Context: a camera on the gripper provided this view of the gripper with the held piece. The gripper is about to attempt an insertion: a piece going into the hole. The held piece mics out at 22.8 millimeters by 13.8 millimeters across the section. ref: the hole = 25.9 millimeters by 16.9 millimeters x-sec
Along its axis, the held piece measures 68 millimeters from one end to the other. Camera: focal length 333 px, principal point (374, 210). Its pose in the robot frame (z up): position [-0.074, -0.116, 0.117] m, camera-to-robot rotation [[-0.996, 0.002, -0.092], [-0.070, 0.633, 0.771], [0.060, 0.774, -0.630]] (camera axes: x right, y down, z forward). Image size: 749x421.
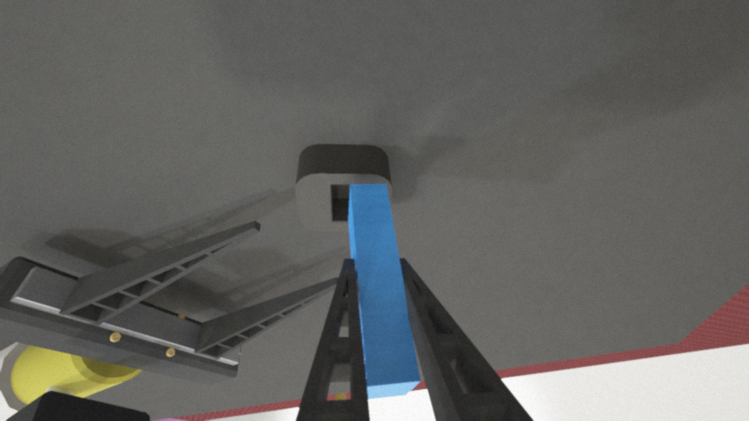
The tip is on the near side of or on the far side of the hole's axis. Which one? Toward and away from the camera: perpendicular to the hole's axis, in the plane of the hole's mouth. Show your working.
Tip at (366, 202), hole at (350, 204)
Gap along the axis ≈ 11.5 mm
Pushed straight in, it lands at (365, 182)
Its miss has a component of 21.9 px to the near side
Scale that way ≈ 1.52 px/mm
Offset = 21.9 / 1.52 = 14.4 mm
Answer: near side
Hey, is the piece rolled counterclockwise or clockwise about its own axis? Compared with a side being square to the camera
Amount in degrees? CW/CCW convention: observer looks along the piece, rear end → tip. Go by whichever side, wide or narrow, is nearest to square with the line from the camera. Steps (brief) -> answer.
Across its tip, its midline runs from (349, 203) to (383, 202)
Square to the camera, that would run from (349, 204) to (383, 200)
So it's rolled about 8° clockwise
Answer: clockwise, 8 degrees
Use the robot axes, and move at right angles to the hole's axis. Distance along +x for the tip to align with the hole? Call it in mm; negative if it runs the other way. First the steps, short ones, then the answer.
Move right ≈ -6.8 mm, along [-1.00, -0.05, 0.00]
Move to the far side ≈ 14.4 mm, along [-0.05, 1.00, 0.00]
x: -6.8 × -1.0 + 14.4 × -0.05 = 6.1 mm
Answer: 6.1
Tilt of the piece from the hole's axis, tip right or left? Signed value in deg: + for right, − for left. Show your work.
Tip at (366, 202)
50 mm back along its center line: (381, 327)
If it were straight, that would be at (373, 325)
The difference has a component of 7.8 px right
At about 3.21 px/mm, that's 7.8 / 3.21 = 2.4 mm
Its rear end leans asin(2.4 / 50) = 3° that way, so its tip points left
Answer: -3
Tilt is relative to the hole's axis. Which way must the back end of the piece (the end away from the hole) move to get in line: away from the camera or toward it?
Toward it
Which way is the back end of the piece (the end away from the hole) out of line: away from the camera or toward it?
Away from the camera
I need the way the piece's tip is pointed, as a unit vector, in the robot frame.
[0.05, -0.04, -1.00]
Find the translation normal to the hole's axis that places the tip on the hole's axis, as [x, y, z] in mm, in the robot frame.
[6.0, 14.8, 0.0]
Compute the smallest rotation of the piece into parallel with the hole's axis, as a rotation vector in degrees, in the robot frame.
[2, 3, 0]
